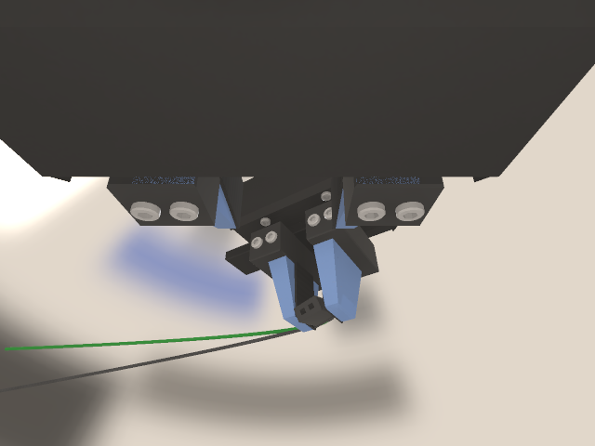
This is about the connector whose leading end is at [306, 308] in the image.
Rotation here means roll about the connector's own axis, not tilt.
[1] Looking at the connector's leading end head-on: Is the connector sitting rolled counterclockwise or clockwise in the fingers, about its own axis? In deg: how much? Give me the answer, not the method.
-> Counterclockwise, 14 deg

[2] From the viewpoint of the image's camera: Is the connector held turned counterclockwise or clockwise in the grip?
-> Counterclockwise
